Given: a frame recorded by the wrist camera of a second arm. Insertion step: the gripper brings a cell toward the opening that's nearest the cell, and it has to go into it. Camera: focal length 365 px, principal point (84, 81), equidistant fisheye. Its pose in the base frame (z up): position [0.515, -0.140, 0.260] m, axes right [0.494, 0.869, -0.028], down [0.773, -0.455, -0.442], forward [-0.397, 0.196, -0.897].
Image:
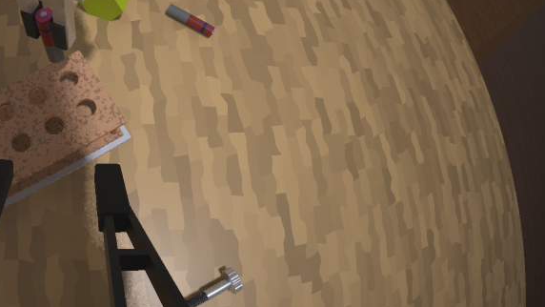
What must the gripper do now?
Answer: Swing the cell's top 3.3 degrees right, pivoting on its leading end. Shift the cell 6 mm right and 5 mm towards the camera. Then push it straight in.
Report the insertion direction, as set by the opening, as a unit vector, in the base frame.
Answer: [0.00, 0.00, -1.00]
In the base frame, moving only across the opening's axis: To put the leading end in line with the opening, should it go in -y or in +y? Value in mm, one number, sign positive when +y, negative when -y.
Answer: 4
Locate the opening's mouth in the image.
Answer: (68, 79)
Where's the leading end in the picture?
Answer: (56, 56)
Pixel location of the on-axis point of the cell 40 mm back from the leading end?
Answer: (45, 19)
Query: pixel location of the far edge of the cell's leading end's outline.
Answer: (55, 50)
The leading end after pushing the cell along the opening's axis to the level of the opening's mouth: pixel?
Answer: (59, 73)
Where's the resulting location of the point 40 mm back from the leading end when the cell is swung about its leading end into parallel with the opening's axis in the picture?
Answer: (49, 20)
